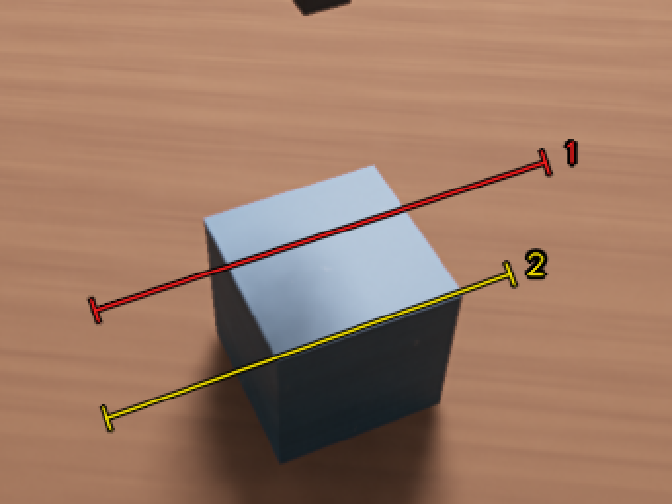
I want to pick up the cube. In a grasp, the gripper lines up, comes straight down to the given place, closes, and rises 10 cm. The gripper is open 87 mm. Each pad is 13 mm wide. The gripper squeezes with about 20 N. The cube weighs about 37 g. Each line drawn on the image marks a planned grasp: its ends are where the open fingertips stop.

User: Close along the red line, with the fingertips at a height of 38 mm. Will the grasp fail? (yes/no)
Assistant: yes
